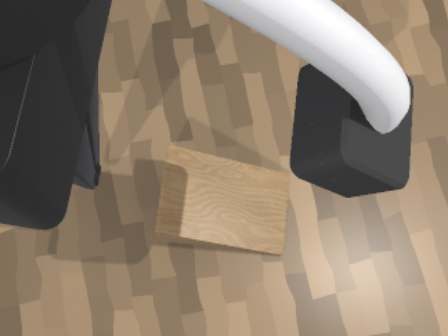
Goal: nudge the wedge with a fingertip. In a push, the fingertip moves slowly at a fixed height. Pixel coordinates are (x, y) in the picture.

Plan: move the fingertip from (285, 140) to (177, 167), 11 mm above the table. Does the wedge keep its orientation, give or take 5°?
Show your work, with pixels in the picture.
In the picture, it goes mostly left.
The center of mass is at (207, 201).
The push's line passes above the center of mass.
Pushing left, above the center of mass, turns it counterclockwise.
Answer: No
